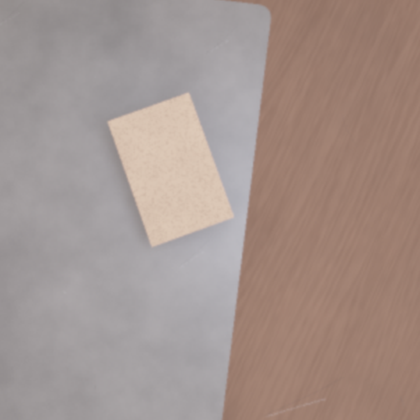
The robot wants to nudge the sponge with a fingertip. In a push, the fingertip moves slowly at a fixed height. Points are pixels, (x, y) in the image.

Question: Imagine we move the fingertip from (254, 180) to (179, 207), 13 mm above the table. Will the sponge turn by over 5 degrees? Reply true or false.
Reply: true
